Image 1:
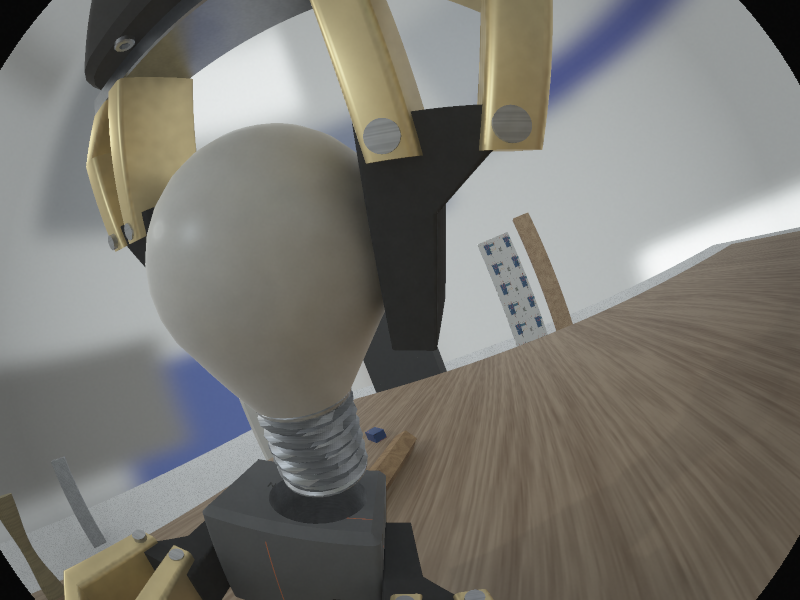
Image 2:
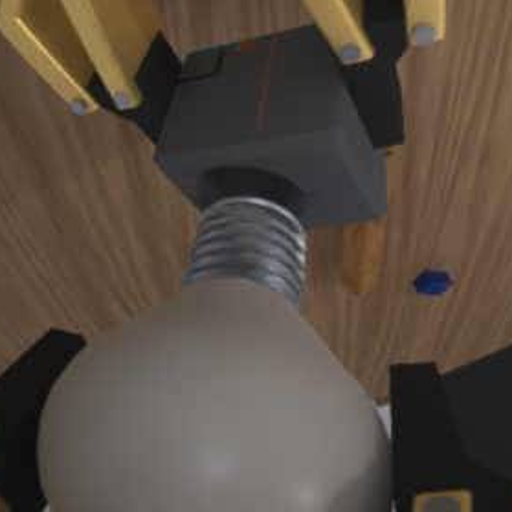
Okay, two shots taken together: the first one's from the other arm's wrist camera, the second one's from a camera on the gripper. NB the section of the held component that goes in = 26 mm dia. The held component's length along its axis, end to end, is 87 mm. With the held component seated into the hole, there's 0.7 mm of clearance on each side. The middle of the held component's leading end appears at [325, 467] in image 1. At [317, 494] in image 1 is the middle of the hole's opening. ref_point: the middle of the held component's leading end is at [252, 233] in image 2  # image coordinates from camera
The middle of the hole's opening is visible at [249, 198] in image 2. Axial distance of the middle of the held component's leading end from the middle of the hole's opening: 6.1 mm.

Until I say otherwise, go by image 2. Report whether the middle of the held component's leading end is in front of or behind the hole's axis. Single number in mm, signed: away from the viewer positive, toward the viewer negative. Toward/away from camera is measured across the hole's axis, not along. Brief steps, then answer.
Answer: Image 2: leading end at [252, 233], hole at [249, 198]
Image 1: leading end at [325, 467], hole at [317, 494]
Let g be the gap along the axis, d the offset away from image 2's camera, and s the offset to the right in image 2
s ≈ 1.9 mm
In image 2 it looks 8.1 mm out along the axis: 0.86 g + 0.51 d = 8.1
In image 1 it looks 2.9 mm across the axis (right is positive): 0.74 d - 0.67 s = 2.9
Solving: g = 6.1 mm, d = 5.6 mm
Answer: 5.6
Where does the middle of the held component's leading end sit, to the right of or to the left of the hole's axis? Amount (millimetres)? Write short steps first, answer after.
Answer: Leading end at [252, 233], hole at [249, 198]
Gap along the axis ≈ 6.1 mm
Pushed straight in, it lands at [255, 211]
Its miss has a component of 8.0 px to the right
Scale that way ≈ 4.2 px/mm
Offset = 8.0 / 4.2 = 1.9 mm
Answer: 1.9 mm right
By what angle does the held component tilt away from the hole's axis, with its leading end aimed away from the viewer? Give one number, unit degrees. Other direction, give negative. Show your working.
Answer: If it were straight, the held component would be seen about 63° from end-on
It's seen about 46° from end-on
Its back end leans 63 - 46 = 17° toward the viewer, so its leading end points away from the viewer
Answer: 17
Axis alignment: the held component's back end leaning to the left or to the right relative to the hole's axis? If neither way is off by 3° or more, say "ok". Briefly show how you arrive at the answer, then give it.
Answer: Leading end at [252, 233]
50 mm back along its center line: [222, 421]
If it were straight, that would be at [230, 441]
The difference has a component of 9.9 px to the left
At about 5.57 px/mm, that's 9.9 / 5.57 = 1.8 mm
Its back end leans asin(1.8 / 50) = 2° that way, so its leading end points to the right
Answer: ok
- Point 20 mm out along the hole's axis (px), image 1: [312, 430]
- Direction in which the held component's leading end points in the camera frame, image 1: [0.12, 0.97, 0.21]
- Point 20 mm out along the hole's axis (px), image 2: [238, 275]
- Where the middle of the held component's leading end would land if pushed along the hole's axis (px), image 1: [326, 485]
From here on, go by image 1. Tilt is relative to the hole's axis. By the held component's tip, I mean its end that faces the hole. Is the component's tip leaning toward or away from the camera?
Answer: It's leaning away from the camera.
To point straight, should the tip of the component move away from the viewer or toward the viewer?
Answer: toward
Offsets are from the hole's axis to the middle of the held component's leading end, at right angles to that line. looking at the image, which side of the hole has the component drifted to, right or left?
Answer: right
